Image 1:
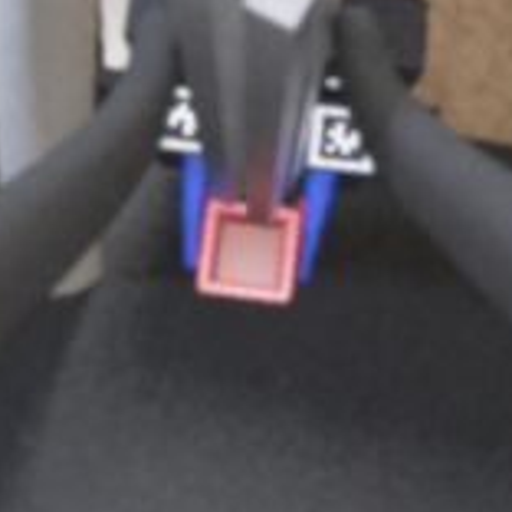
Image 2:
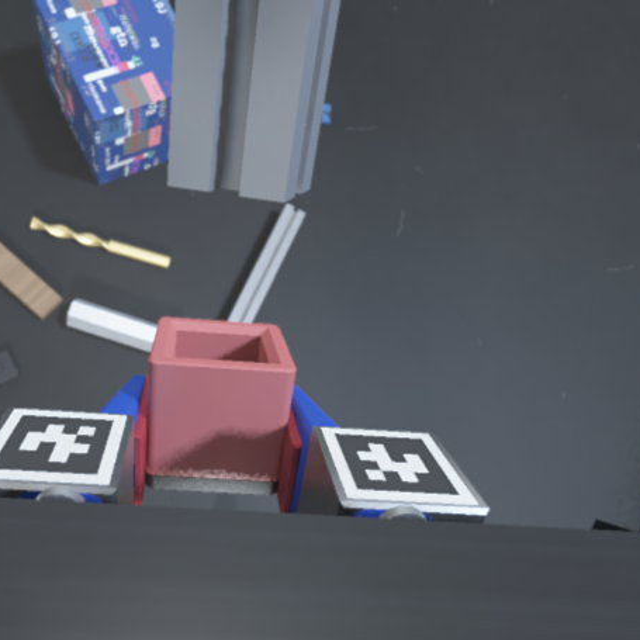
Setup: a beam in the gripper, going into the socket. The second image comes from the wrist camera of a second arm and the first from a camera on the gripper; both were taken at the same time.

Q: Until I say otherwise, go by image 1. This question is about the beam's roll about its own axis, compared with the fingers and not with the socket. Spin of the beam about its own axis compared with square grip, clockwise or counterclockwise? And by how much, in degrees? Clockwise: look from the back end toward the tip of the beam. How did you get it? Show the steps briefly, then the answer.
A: Across its tip, its midline runs from (226, 170) to (283, 200)
Square in the fingers, that would run from (222, 185) to (287, 184)
So it's rolled about 29° clockwise
=> clockwise, 29°

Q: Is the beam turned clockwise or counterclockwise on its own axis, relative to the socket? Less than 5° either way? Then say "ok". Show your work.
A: Across its tip, its midline runs from (226, 170) to (283, 200)
Matched to the socket, that would run from (222, 181) to (287, 189)
So it's rolled about 21° clockwise
=> clockwise

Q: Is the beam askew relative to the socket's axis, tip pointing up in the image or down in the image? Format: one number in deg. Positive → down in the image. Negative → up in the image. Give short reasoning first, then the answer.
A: Tip at (255, 185)
50 mm back along its center line: (256, 136)
If it were straight, that would be at (256, 154)
The difference has a component of 17.7 px up in the image
At about 5.43 px/mm, that's 17.7 / 5.43 = 3.3 mm
Its back end leans asin(3.3 / 50) = 4° that way, so its tip points down in the image
=> +4

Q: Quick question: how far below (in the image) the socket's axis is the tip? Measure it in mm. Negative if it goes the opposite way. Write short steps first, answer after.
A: Tip at (255, 185), socket at (248, 250)
Gap along the axis ≈ 26.5 mm
Pushed straight in, it lands at (254, 197)
Its miss has a component of 53.9 px up in the image
Scale that way ≈ 3.91 px/mm
Offset = 53.9 / 3.91 = 13.8 mm
=> -13.8

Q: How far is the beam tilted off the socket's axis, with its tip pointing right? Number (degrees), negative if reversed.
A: 0

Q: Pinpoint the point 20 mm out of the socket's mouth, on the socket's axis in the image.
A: (248, 246)

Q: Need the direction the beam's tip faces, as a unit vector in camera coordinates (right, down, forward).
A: [0.00, 0.34, 0.94]

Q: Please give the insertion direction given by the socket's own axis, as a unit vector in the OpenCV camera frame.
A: [0.00, 0.28, 0.96]

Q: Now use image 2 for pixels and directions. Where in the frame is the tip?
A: (242, 187)

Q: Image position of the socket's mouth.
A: (220, 340)

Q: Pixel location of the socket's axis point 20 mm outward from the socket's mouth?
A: (231, 224)

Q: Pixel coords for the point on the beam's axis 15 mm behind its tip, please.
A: (256, 55)

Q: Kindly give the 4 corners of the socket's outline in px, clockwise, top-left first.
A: (177, 323), (261, 329), (271, 360), (172, 354)

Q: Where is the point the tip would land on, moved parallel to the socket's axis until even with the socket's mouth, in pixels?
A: (225, 371)

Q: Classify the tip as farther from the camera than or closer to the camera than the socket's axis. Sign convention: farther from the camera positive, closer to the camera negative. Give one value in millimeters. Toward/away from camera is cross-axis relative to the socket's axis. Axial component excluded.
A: -13.8
